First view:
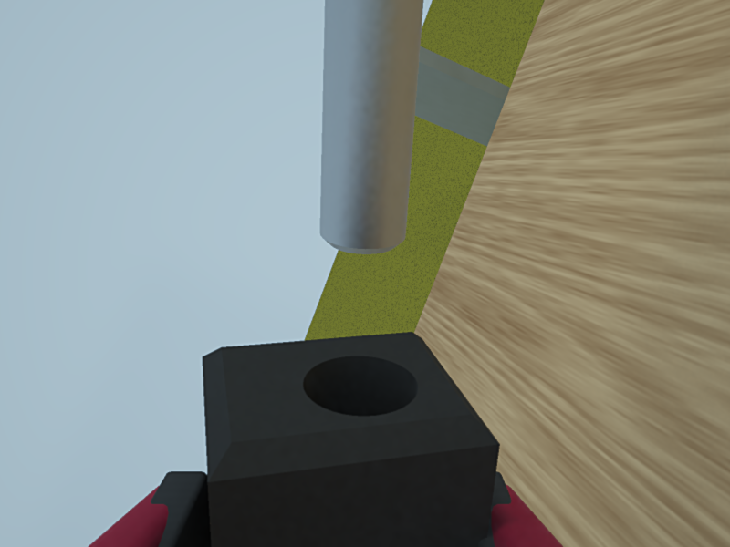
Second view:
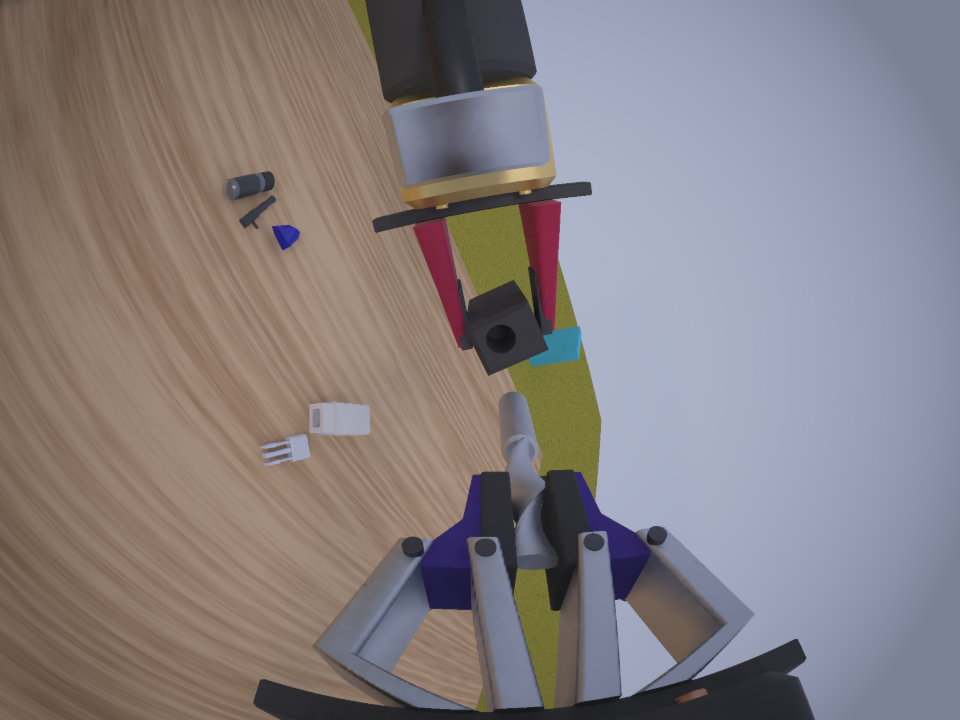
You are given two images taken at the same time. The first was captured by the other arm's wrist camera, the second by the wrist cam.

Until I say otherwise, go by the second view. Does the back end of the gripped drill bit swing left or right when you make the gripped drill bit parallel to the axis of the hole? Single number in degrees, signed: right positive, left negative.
0

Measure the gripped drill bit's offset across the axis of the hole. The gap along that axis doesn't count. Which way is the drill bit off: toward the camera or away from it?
Away from the camera, 26.6 mm.
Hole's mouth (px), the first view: (360, 383)
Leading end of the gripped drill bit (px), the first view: (362, 241)
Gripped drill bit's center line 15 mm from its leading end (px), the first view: (367, 137)
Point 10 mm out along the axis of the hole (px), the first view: (364, 300)
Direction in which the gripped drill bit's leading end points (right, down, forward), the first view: [-0.05, 0.92, 0.39]
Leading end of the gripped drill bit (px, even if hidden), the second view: (512, 403)
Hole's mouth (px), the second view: (501, 339)
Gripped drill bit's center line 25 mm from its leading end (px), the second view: (517, 431)
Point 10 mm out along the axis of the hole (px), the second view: (502, 346)
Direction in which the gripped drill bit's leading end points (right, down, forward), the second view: [0.02, -0.30, 0.95]
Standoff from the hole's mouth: 7.6 mm
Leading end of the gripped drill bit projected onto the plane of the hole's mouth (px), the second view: (511, 396)
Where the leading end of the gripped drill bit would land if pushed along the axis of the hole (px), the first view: (360, 290)

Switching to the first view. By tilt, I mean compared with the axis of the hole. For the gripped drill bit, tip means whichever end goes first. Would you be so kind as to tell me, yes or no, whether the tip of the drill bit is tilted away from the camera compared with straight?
Yes
